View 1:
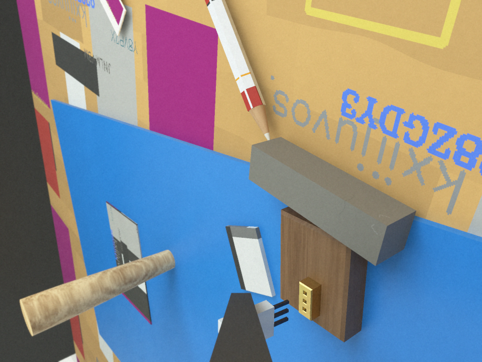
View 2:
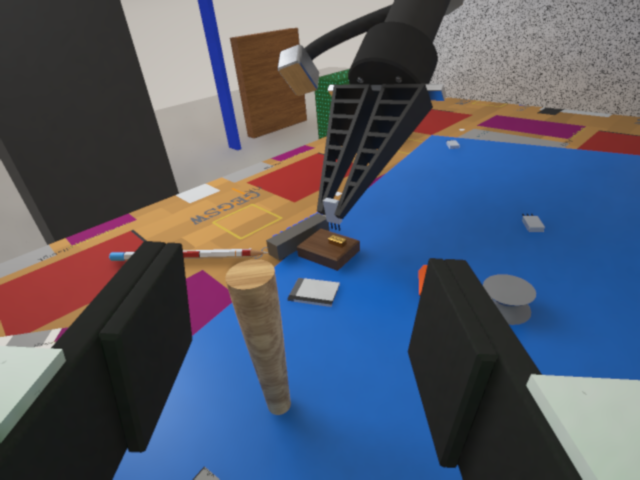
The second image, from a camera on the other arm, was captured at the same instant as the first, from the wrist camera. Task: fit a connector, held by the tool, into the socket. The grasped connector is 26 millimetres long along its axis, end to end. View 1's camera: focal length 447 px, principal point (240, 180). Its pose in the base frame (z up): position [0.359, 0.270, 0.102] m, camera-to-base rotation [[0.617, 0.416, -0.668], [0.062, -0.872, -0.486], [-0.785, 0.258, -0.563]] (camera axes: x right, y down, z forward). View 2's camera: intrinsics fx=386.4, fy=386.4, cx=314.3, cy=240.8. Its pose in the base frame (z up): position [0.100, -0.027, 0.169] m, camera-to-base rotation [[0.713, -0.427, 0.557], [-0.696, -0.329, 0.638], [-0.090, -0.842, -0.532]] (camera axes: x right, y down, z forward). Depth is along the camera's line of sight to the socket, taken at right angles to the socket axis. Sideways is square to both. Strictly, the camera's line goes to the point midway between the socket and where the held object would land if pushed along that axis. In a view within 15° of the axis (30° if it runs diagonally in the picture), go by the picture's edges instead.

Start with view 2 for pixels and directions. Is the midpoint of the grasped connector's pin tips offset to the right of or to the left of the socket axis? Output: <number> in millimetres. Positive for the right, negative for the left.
0

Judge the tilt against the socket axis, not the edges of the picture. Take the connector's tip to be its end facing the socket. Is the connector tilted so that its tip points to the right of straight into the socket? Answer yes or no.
yes

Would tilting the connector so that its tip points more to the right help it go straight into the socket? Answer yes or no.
no

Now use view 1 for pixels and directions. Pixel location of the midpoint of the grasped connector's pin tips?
(287, 310)

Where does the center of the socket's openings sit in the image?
(304, 301)

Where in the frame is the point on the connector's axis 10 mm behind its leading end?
(264, 320)

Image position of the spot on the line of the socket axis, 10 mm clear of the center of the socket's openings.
(283, 313)

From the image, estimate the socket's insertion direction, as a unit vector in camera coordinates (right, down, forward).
[0.78, -0.26, 0.56]

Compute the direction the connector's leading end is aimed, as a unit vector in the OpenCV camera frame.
[0.84, -0.19, 0.51]

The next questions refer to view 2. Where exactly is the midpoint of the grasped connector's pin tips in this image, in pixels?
(336, 229)

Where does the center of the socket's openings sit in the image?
(337, 238)

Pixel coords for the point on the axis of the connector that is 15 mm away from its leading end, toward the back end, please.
(333, 213)

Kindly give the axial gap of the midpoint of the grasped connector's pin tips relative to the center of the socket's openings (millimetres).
8

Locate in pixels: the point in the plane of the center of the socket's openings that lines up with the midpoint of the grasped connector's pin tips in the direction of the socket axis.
(336, 238)

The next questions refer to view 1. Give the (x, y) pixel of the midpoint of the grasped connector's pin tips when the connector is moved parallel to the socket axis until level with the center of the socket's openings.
(304, 300)

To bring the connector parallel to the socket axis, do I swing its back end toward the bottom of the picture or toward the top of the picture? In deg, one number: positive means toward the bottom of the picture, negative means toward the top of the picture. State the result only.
5
